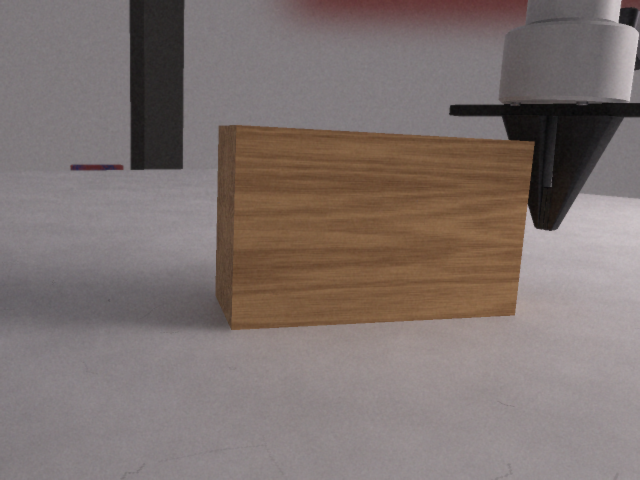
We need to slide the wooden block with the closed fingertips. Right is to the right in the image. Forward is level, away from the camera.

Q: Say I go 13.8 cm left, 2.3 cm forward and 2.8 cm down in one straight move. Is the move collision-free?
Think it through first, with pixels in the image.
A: Path of the gripper's tip: (545, 229) to (283, 259)
Height above the table: 4.0 cm to 1.2 cm
After 1.2 cm, a finger hits the wooden block at (486, 140).
Answer: No
